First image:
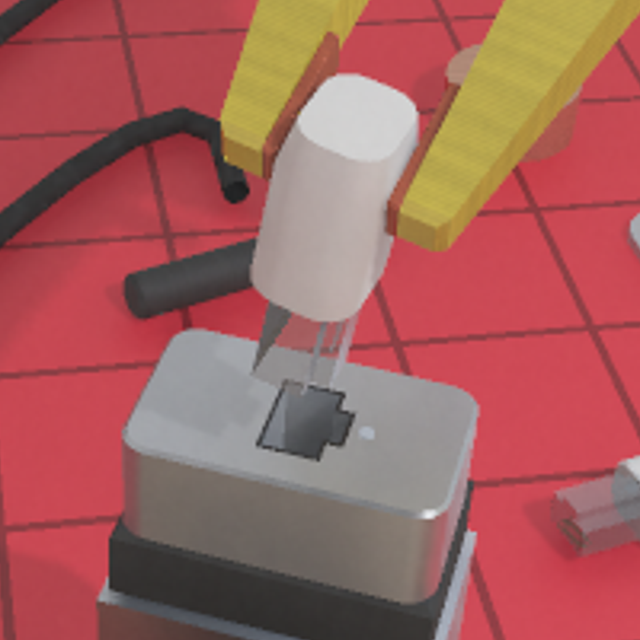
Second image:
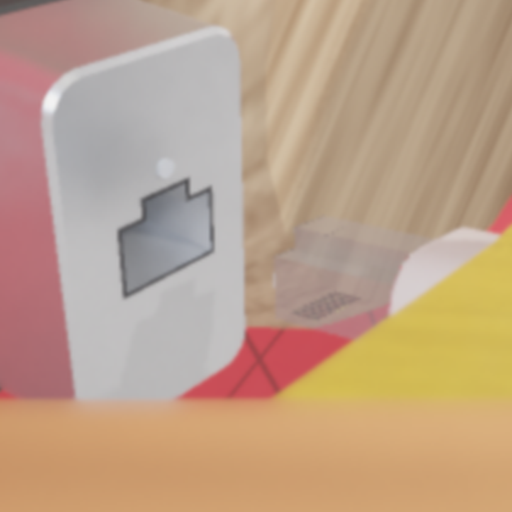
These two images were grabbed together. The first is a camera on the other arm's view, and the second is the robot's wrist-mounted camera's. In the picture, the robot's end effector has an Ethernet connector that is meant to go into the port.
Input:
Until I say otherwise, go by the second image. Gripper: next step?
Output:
Tilt the Ethernet connector's tail end 8° toward the bottom of the picture and 3° further from the camera, pivoting on its leading end. Roll it 8° anticlockwise, as seen from its tail end. Move the Ethernet connector 3 mm toward the bottom of the picture and 4 mm nearer to the camera. Then push it straight in.
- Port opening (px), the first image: (301, 419)
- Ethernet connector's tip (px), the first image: (295, 358)
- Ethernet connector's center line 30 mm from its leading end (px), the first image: (343, 174)
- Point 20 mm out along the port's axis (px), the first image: (310, 299)
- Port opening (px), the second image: (168, 241)
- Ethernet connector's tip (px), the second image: (308, 271)
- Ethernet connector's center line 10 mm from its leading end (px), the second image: (389, 291)
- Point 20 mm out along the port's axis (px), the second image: (315, 309)
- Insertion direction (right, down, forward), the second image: [-0.84, -0.36, 0.41]
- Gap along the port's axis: 15 mm
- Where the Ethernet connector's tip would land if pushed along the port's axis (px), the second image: (204, 224)
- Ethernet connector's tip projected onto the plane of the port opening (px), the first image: (289, 446)

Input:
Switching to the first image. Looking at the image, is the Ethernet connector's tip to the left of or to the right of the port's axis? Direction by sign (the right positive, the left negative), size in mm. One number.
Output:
-1

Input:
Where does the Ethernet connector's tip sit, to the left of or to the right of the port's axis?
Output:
Left
